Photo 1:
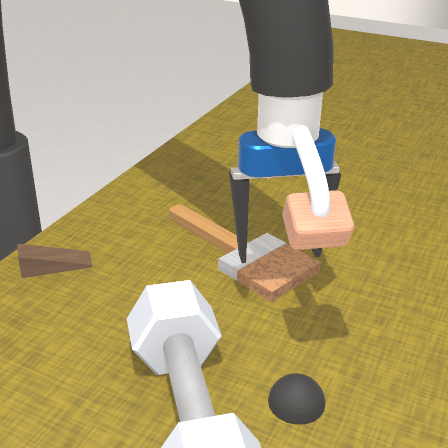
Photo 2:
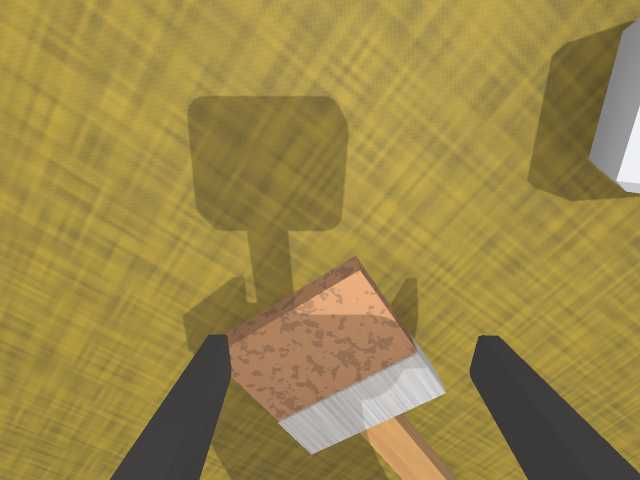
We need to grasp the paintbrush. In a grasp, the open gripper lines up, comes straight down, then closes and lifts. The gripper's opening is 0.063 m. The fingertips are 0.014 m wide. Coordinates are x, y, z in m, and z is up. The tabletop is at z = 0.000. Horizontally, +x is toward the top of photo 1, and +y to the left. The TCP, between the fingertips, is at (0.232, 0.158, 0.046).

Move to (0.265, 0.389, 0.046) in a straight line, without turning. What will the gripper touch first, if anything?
Nothing
